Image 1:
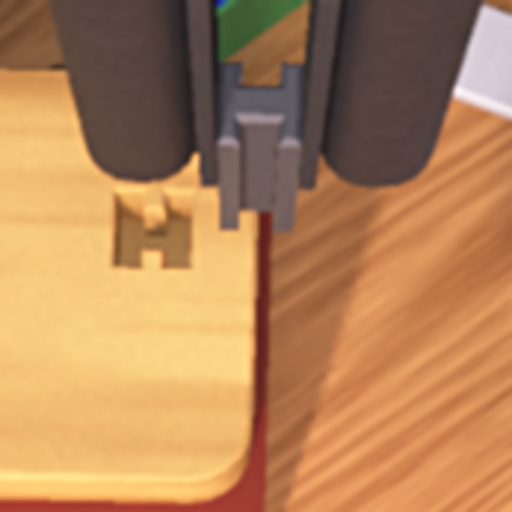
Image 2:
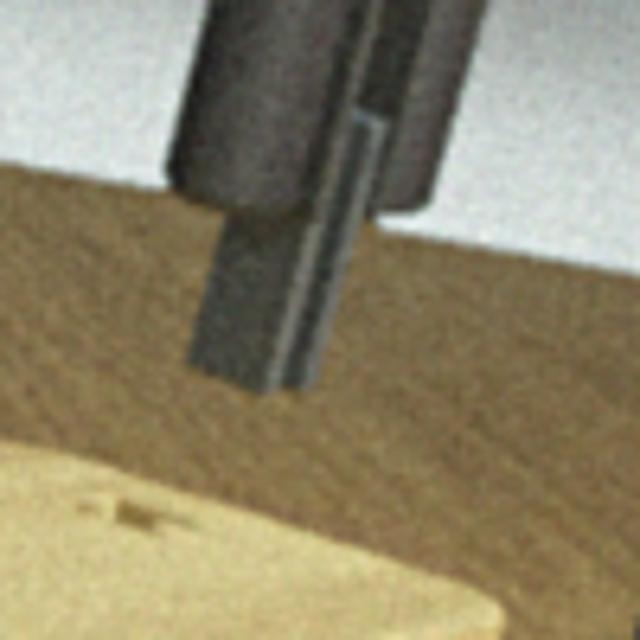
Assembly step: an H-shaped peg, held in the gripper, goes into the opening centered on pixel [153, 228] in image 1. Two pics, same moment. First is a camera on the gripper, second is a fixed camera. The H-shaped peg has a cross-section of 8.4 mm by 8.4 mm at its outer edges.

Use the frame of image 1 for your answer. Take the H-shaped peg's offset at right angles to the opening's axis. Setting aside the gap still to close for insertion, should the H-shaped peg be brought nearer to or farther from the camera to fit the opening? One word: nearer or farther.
farther
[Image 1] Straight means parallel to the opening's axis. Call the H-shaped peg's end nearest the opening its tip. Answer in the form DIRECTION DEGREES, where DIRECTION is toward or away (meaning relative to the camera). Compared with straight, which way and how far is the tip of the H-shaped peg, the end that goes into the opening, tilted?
away 5
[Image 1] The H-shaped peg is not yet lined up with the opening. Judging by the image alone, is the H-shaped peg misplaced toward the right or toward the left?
Toward the right
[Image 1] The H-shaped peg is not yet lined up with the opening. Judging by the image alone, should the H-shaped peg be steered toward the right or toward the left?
Toward the left
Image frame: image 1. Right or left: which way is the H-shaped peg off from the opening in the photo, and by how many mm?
Right, 12.4 mm
